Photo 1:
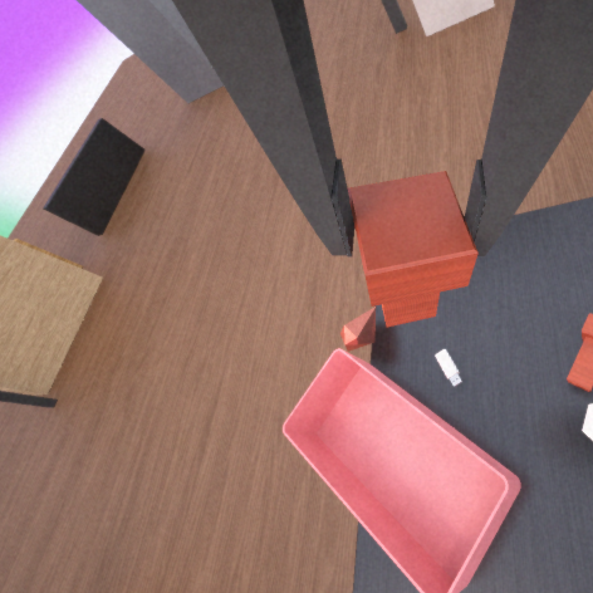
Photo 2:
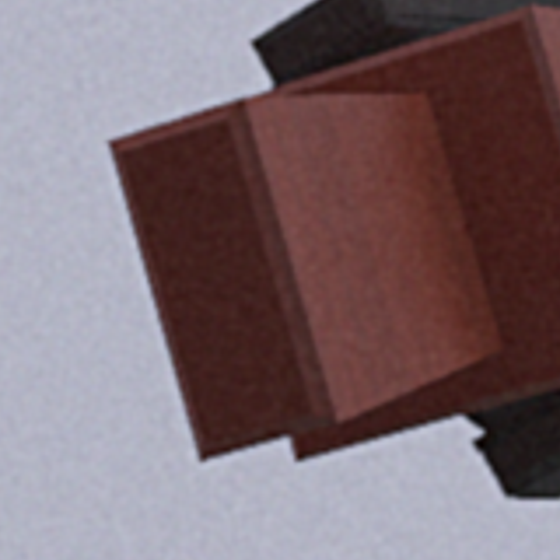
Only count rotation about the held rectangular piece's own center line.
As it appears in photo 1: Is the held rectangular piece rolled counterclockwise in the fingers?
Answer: Yes
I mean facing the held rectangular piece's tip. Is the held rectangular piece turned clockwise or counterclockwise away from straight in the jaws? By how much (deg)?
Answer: Clockwise, 13°
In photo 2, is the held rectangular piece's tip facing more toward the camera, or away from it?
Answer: Toward
